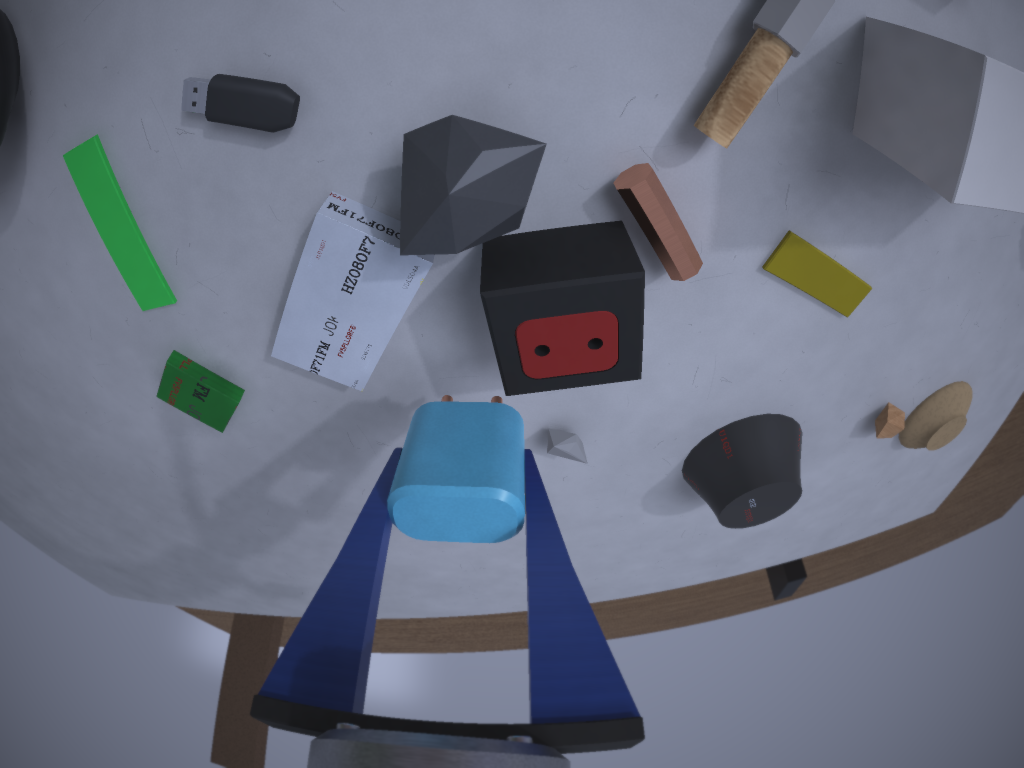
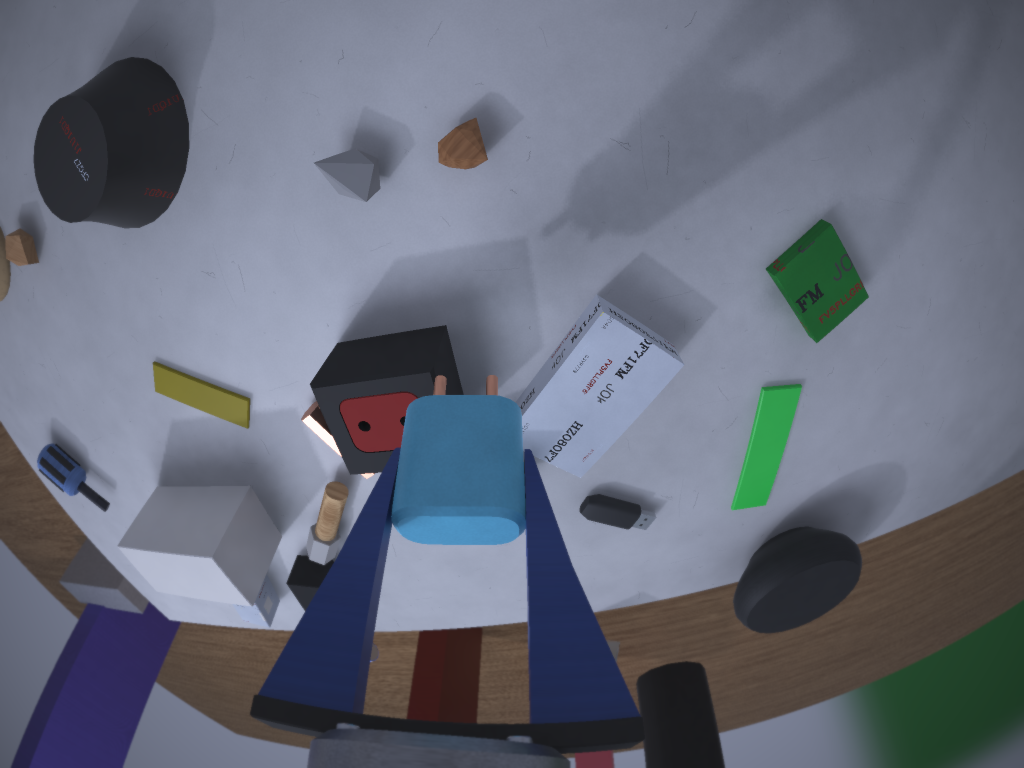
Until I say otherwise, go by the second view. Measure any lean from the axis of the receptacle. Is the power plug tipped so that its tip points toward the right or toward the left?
Its tip points toward the left.
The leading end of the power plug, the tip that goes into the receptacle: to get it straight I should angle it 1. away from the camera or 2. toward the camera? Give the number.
1
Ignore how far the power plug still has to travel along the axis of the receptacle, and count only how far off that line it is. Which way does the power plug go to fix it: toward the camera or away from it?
Away from the camera, 34 mm.
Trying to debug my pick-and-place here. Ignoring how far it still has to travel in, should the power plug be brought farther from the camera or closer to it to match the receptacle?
Farther
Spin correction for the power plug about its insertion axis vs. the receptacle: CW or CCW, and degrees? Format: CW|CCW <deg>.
CCW 10
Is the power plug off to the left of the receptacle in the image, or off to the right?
It's off to the right.
